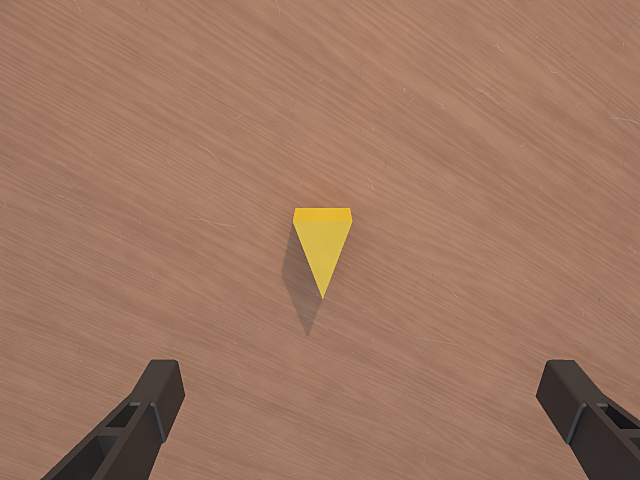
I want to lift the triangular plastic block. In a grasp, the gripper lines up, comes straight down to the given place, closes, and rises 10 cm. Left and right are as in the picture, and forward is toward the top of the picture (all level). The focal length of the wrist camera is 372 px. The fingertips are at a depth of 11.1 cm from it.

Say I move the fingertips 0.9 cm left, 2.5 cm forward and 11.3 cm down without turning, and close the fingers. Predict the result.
The fingers miss it, and close on air.

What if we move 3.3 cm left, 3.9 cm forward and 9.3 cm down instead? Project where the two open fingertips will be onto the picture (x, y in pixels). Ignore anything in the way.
(168, 171) and (388, 170)

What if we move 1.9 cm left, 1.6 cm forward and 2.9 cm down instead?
(149, 281) and (451, 281)

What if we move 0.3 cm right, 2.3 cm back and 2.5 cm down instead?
(220, 375) and (498, 375)

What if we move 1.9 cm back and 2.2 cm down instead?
(210, 372) and (496, 372)

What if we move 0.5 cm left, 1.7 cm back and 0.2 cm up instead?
(172, 423) and (512, 424)

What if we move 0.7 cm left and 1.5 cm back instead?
(167, 413) and (505, 414)
